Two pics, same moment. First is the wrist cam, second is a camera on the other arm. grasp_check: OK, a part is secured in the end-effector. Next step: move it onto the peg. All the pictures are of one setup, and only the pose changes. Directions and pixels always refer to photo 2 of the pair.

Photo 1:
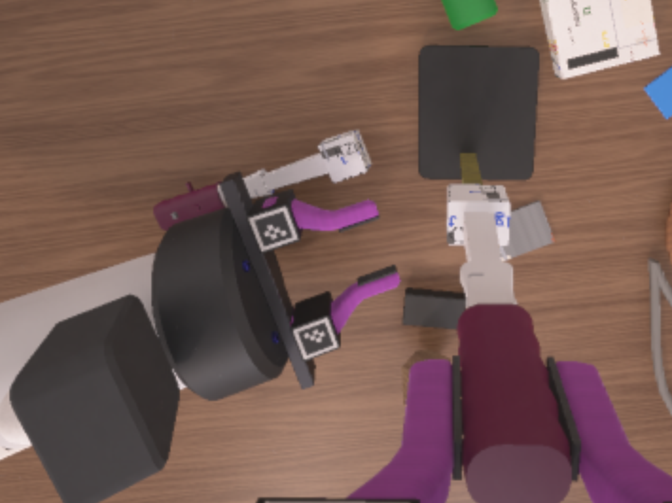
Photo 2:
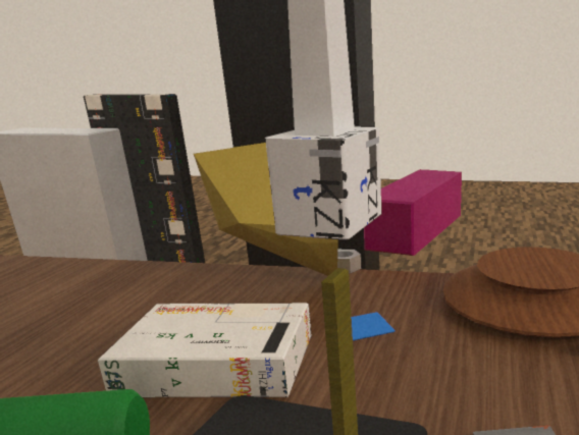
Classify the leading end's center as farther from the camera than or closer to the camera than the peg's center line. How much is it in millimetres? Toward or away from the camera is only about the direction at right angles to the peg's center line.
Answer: 0.0 mm

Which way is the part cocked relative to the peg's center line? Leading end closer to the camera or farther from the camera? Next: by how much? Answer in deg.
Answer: 0°
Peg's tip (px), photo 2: [335, 273]
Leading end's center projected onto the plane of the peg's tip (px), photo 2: [335, 273]

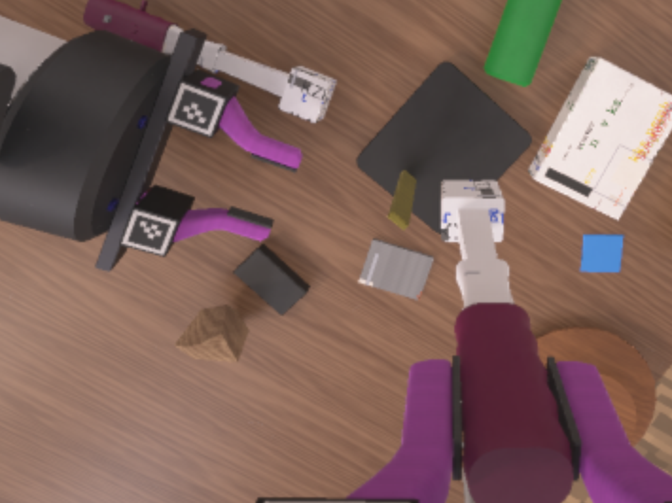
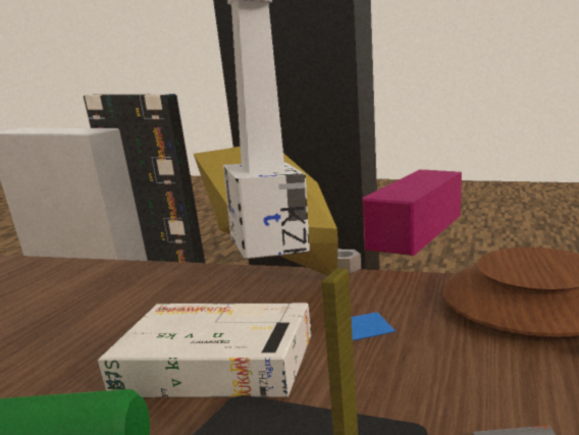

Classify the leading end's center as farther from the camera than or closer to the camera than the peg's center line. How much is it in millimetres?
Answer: 22.5 mm farther

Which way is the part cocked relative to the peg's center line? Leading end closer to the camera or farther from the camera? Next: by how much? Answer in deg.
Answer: 1° closer
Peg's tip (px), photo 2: [335, 273]
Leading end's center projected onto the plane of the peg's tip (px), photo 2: [269, 245]

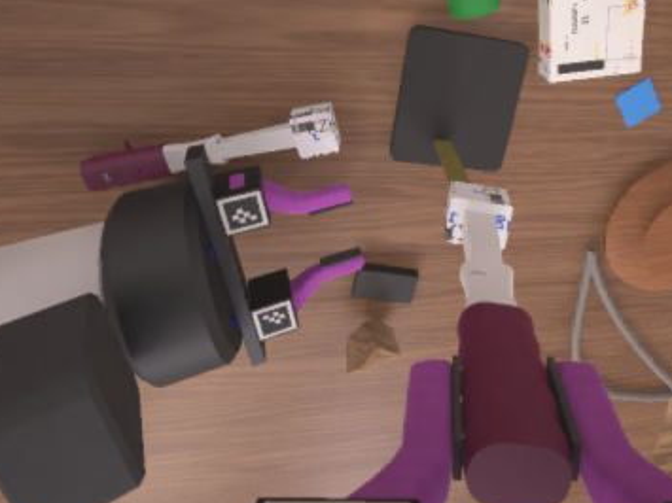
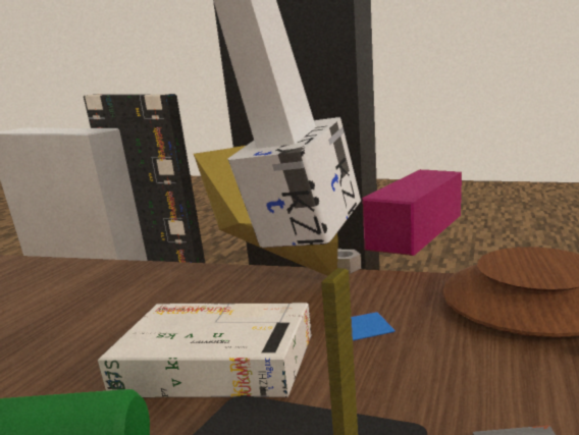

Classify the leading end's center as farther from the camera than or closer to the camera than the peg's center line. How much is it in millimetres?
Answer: 1.9 mm farther

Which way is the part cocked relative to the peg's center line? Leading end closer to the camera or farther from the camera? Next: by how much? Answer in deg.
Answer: 7° farther
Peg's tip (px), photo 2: [335, 273]
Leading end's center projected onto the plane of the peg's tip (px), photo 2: [316, 271]
